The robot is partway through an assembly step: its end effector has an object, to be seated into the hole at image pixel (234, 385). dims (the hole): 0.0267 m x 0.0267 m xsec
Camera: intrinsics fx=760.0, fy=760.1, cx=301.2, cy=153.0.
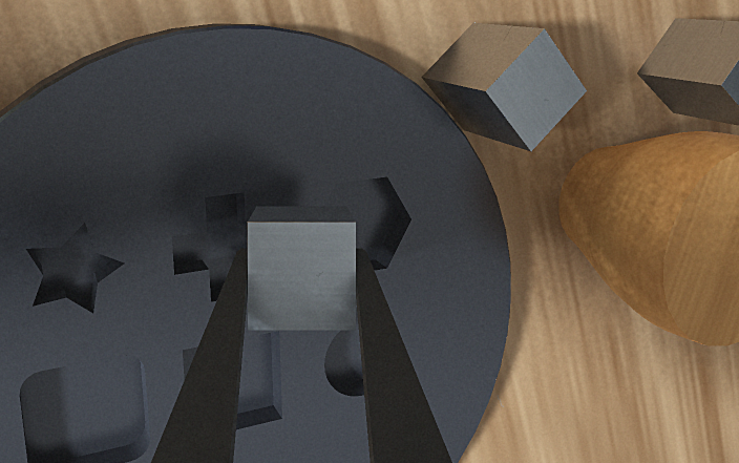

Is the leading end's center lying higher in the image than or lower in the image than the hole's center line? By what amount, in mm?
higher, 40.8 mm

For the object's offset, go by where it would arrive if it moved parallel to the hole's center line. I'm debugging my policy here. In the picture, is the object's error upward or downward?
Upward

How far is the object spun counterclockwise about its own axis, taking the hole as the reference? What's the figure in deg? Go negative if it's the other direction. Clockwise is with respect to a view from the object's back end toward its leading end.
-4

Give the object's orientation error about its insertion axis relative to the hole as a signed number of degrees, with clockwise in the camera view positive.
4°

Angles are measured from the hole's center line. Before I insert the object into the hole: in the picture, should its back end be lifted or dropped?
Dropped

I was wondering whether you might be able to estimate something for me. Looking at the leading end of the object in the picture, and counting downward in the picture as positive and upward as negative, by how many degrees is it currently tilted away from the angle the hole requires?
+11°

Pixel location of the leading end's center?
[301, 251]

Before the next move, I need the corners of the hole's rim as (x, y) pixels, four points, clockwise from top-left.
[182, 349], [279, 330], [282, 418], [188, 441]

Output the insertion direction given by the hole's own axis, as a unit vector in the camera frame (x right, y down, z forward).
[-0.36, -0.20, 0.91]

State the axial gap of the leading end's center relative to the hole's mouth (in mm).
13.3 mm

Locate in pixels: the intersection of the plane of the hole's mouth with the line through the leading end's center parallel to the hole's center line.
[283, 235]
